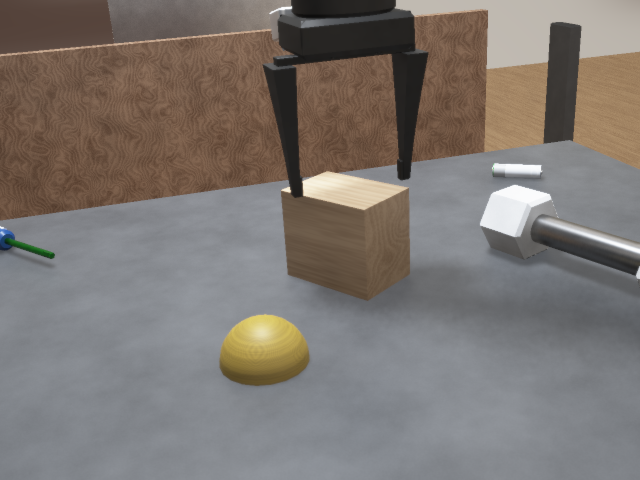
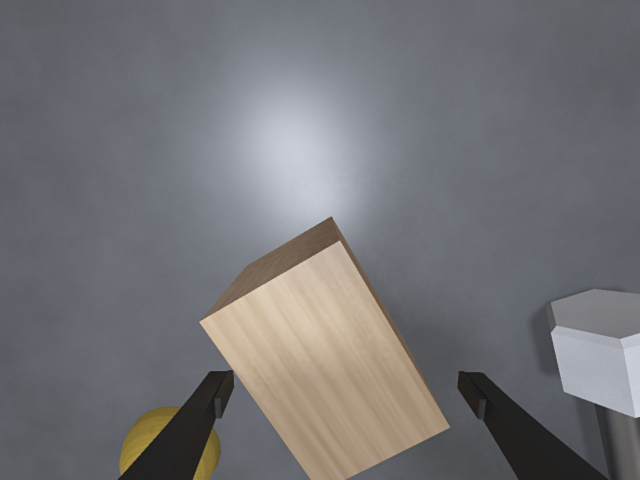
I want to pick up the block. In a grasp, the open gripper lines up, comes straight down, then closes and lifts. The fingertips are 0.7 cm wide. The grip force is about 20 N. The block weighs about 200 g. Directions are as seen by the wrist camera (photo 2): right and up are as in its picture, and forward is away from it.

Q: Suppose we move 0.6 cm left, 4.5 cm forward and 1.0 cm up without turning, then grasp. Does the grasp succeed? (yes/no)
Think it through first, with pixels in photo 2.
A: Open fingertips: (246, 318) and (406, 319)
Their height above the table: 2.8 cm
Way in: clear.
The fingers overlap it by 4.6 cm from their tips.
Width at the pads: 6.9 cm
Once gripped, the pads press on it about 25° from head-on.
Weight: about 200 g
Center of mass: (326, 329), 0.2 cm horizontally from the middle of where it's gripped
The pads can hold that.
Answer: yes

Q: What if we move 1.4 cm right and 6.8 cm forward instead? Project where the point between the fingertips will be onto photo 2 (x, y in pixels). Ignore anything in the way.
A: (360, 327)
